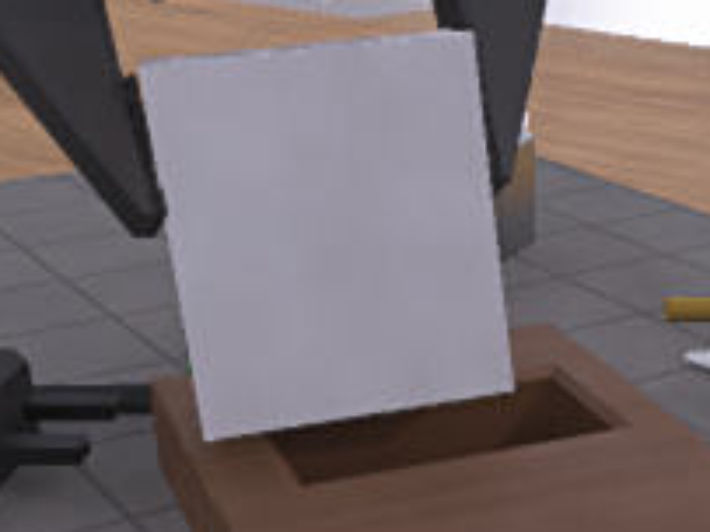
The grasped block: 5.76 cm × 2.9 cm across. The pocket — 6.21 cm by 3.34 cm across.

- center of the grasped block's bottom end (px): [354, 397]
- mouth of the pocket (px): [439, 419]
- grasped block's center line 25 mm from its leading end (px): [335, 271]
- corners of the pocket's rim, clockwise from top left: [260, 414], [551, 367], [619, 424], [305, 481]
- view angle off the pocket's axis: 67 degrees
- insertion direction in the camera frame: [-0.02, 0.92, 0.39]
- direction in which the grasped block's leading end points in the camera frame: [0.09, 0.96, 0.28]
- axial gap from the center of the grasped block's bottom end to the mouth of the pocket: 4 mm
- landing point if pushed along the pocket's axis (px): [355, 415]
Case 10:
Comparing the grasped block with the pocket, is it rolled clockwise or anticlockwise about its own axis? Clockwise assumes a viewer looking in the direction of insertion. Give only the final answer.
clockwise
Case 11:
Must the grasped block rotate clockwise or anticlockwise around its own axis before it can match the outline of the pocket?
anticlockwise
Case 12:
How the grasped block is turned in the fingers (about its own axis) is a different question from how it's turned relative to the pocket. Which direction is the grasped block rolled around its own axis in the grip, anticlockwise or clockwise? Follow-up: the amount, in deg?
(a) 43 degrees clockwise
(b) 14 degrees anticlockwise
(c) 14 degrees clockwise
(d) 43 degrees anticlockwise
c
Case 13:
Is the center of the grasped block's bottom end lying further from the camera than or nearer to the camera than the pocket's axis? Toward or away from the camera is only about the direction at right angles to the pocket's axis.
further
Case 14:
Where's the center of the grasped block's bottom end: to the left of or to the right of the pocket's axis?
left
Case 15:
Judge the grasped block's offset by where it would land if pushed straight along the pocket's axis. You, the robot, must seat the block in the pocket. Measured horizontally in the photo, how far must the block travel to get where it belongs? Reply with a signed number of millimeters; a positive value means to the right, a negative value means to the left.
+16 mm
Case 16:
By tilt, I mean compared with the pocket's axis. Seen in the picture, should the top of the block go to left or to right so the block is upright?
right
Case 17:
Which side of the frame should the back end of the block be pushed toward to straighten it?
Right
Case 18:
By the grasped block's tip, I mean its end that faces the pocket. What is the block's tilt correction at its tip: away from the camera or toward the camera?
The tip needs 7° away from the camera.
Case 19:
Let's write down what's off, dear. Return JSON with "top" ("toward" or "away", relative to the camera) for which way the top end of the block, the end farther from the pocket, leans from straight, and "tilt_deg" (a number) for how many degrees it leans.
{"top": "away", "tilt_deg": 7}
